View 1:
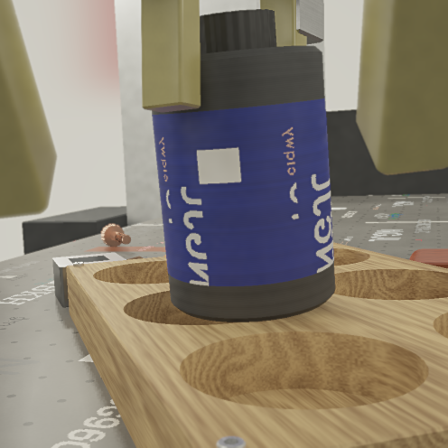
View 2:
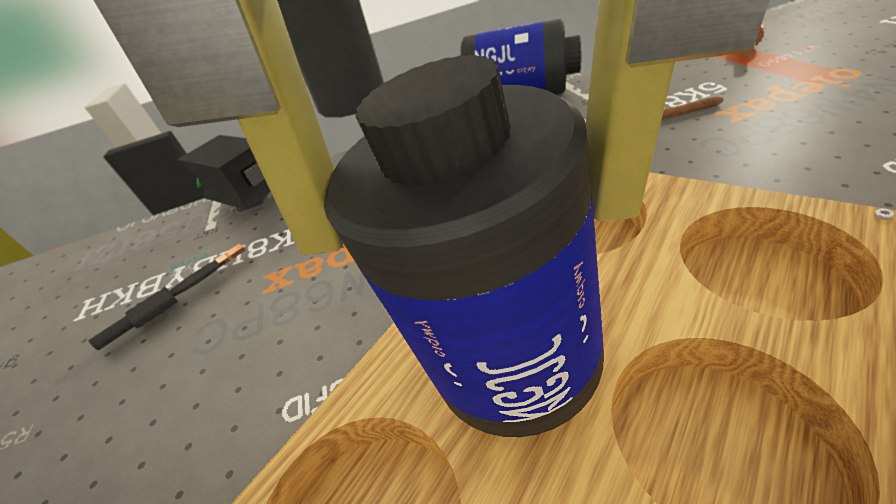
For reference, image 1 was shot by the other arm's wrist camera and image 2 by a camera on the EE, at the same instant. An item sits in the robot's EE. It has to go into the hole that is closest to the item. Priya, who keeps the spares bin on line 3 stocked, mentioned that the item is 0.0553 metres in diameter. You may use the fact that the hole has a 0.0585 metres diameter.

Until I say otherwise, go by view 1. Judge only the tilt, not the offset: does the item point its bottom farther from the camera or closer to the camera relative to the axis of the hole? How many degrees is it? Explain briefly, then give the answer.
If it were straight, the item would be seen about 78° from end-on
It's seen about 73° from end-on
Its upper end leans 78 - 73 = 5° closer to the camera, so its bottom points farther from the camera
Final answer: 5° farther

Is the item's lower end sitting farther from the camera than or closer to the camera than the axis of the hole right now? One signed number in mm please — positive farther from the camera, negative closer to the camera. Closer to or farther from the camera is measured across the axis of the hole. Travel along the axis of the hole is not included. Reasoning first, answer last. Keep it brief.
View 1: bottom at [252, 296], hole at [207, 303]
View 2: bottom at [515, 354], hole at [494, 327]
Let g be the gap along the axis, d the offset away from view 1's camera, and s the offset to the right in view 1
s ≈ 15.2 mm
In view 1 it looks 1.7 mm out along the axis: 0.98 g + 0.22 d - 0.01 s = 1.7
In view 2 it looks 4.9 mm across the axis (right is positive): 0.86 d + 0.51 s = 4.9
Solving: g = 2.6 mm, d = -3.3 mm
Final answer: -3.3

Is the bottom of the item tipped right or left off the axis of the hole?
Right

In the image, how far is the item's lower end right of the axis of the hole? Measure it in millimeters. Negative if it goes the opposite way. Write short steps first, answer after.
Bottom at [252, 296], hole at [207, 303]
Gap along the axis ≈ 2.6 mm
Pushed straight in, it lands at [252, 304]
Its miss has a component of 44.5 px right
Scale that way ≈ 2.93 px/mm
Offset = 44.5 / 2.93 = 15.2 mm
Final answer: 15.2
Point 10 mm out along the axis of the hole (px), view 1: [206, 275]
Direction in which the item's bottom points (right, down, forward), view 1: [0.09, 0.98, 0.18]
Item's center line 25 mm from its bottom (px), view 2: [499, 308]
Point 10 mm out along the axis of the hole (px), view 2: [491, 309]
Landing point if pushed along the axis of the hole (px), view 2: [516, 359]

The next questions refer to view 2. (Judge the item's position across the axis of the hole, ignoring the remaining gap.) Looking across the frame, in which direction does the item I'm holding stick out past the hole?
To the right.

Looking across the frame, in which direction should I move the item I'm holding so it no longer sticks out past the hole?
To the left.
